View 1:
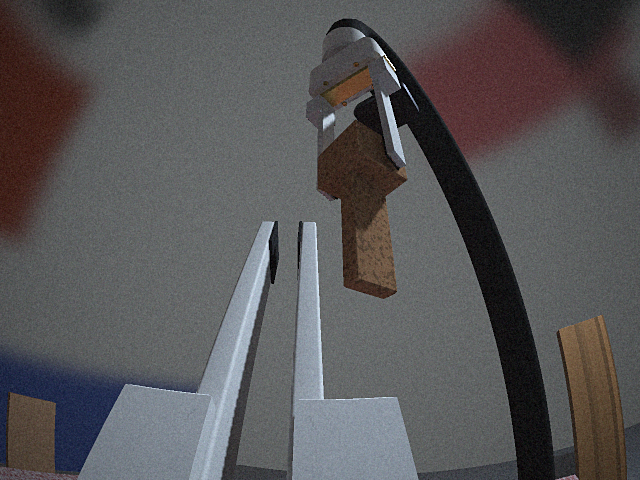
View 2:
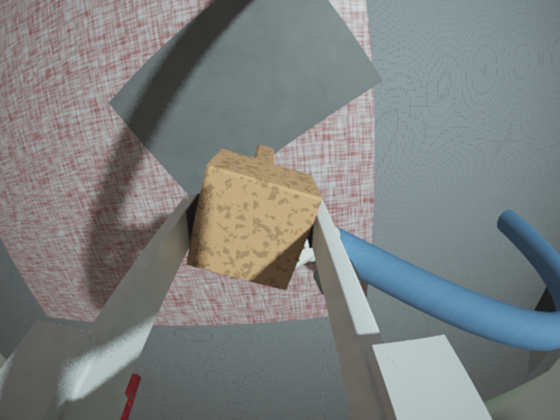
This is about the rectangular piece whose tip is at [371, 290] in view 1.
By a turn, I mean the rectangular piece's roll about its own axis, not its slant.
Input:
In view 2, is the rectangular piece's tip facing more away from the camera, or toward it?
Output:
away

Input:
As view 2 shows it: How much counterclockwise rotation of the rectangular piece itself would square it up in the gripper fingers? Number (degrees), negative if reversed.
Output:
+16

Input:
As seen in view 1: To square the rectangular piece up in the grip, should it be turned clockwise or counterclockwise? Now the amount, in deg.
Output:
clockwise, 16°
